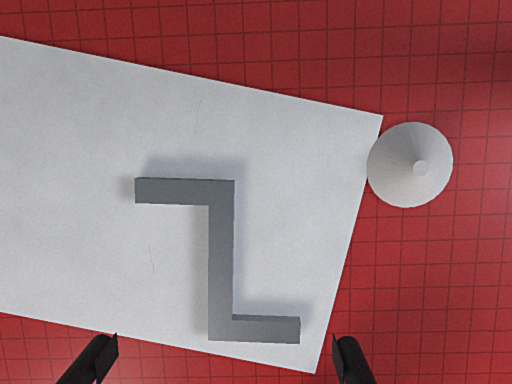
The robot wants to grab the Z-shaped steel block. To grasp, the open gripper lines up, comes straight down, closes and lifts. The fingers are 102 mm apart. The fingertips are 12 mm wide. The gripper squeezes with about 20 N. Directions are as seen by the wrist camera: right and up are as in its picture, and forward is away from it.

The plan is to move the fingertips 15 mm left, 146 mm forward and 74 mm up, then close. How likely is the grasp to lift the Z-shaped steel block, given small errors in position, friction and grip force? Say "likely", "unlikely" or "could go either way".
unlikely
